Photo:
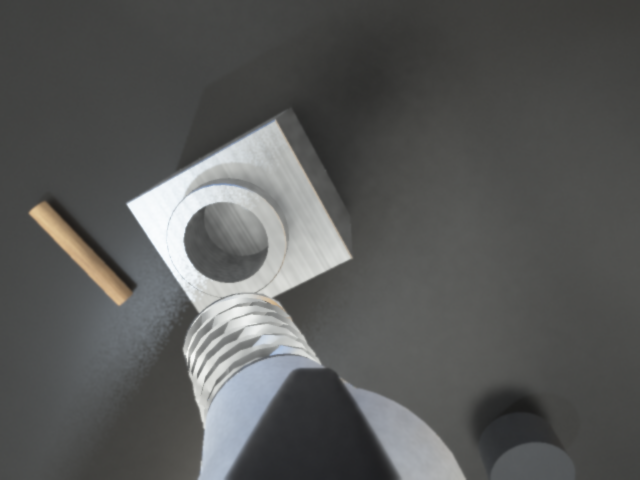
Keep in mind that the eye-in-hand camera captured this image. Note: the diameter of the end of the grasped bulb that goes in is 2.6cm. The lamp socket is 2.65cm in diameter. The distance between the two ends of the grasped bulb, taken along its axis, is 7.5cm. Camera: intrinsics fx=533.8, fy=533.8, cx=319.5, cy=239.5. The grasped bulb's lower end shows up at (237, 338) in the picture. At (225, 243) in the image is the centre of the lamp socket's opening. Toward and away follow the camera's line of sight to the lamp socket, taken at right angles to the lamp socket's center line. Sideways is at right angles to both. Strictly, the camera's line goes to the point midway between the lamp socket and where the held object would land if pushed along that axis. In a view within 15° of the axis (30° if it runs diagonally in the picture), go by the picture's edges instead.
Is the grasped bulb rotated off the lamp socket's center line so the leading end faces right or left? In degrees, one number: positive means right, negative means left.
-25.5

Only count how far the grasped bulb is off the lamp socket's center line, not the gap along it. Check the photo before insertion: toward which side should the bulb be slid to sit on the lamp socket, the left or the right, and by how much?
The left, 14.2 mm

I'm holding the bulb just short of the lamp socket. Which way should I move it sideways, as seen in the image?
Left.

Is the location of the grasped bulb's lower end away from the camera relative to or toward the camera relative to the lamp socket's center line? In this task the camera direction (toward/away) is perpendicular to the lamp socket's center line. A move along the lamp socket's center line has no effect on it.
away
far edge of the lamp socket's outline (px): (208, 278)
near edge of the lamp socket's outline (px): (244, 207)
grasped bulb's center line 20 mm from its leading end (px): (263, 392)
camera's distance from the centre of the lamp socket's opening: 16.8 cm
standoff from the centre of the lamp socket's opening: 45.5 mm
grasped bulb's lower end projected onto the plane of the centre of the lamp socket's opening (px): (264, 268)
